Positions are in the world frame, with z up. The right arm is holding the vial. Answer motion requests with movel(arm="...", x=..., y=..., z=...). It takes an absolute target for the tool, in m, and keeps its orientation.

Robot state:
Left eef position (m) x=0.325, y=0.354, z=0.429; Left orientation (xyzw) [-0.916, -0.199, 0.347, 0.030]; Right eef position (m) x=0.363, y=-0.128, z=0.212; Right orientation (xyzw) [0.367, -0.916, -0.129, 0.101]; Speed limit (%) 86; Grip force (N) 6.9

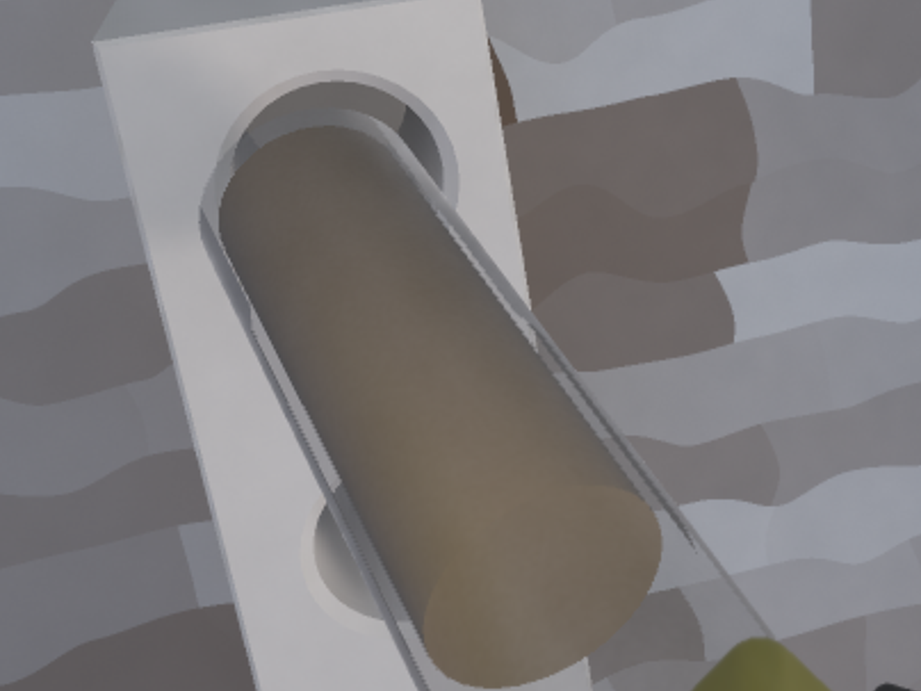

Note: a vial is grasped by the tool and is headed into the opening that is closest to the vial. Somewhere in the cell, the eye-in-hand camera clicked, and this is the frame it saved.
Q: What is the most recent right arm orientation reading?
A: [0.367, -0.916, -0.129, 0.101]
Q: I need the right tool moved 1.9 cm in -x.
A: movel(arm="right", x=0.344, y=-0.128, z=0.212)
